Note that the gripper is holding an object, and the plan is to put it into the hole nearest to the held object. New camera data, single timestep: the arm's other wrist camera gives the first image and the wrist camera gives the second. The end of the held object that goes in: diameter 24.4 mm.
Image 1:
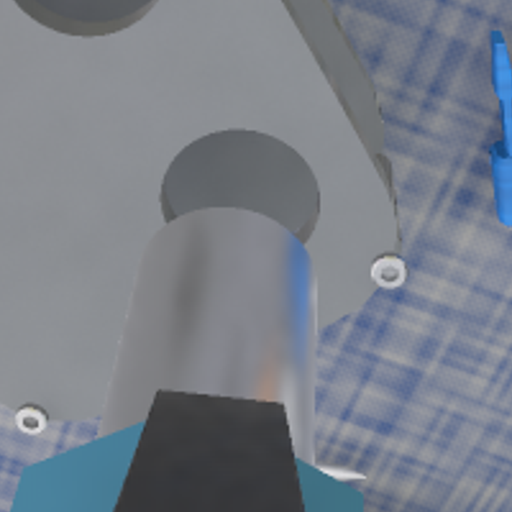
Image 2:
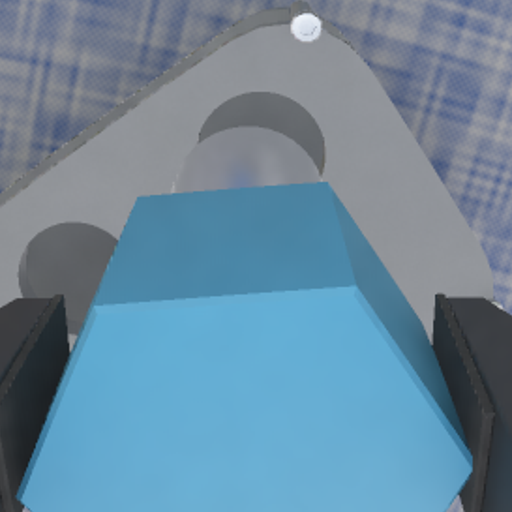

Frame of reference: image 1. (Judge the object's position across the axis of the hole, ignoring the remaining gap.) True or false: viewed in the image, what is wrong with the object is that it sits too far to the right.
False
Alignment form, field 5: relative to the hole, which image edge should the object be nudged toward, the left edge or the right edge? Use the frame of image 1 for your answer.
Right edge
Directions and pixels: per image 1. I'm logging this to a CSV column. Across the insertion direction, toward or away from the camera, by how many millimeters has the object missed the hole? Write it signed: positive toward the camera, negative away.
1.7
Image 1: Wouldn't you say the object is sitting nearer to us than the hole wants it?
Yes
